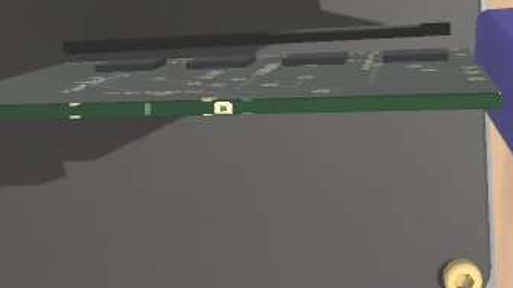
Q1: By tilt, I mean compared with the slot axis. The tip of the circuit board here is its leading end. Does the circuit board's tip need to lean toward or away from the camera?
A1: It needs to lean toward the camera.

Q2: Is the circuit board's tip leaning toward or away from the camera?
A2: It's leaning away from the camera.

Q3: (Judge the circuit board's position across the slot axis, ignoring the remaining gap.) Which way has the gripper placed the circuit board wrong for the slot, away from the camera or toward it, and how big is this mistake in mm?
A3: Away from the camera, 1.5 mm.

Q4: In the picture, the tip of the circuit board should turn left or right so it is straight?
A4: left
